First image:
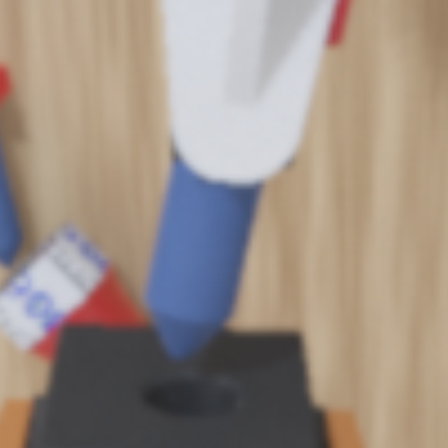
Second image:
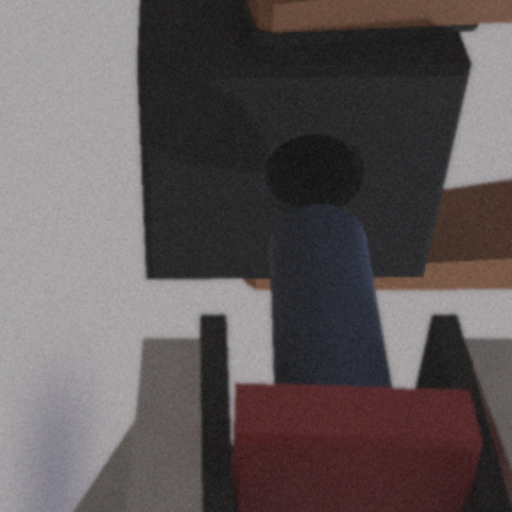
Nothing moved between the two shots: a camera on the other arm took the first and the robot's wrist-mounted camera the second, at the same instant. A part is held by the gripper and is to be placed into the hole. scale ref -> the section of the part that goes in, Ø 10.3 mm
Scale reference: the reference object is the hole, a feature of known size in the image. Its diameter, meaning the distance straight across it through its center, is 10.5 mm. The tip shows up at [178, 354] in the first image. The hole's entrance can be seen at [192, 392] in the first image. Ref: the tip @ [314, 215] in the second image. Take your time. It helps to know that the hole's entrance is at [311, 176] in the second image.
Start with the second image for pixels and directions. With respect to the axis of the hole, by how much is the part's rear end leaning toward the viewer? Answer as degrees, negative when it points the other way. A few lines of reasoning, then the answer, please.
Tip at [314, 215]
30 mm back along its center line: [333, 395]
If it were straight, that would be at [348, 433]
The difference has a component of 35.9 px toward the viewer
At about 6.97 px/mm, that's 35.9 / 6.97 = 5.2 mm
Its rear end leans asin(5.2 / 30) = 10° that way, so its tip points away from the viewer
=> 10
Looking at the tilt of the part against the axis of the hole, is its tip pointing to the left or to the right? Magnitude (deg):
1 deg right
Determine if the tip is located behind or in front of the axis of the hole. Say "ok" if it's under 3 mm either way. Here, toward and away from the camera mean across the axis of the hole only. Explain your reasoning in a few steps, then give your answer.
The second image: tip at [314, 215], hole at [311, 176]
The first image: tip at [178, 354], hole at [192, 392]
Let g be the gap along the axis, d the offset away from the second image's camera, and s the offset to the right in the second image
s ≈ -0.3 mm
In the second image it looks 4.3 mm out along the axis: 0.63 g + 0.78 d = 4.3
In the first image it looks 4.2 mm out along the axis: 0.89 g - 0.1 d - 0.44 s = 4.2
Solving: g = 4.8 mm, d = 1.7 mm
=> ok
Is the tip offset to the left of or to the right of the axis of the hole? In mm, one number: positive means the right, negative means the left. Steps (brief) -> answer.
Tip at [314, 215], hole at [311, 176]
Gap along the axis ≈ 4.8 mm
Pushed straight in, it lands at [310, 188]
Its miss has a component of 2.6 px to the left
Scale that way ≈ 8.9 px/mm
Offset = 2.6 / 8.9 = 0.3 mm
=> -0.3
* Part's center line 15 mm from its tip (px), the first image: [205, 229]
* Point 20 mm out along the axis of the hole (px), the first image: [198, 228]
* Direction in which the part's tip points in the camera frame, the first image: [-0.18, 0.91, 0.38]
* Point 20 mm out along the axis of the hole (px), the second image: [331, 303]
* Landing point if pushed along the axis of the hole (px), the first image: [177, 392]
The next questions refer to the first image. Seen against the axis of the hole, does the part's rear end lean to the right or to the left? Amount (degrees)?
9 deg right
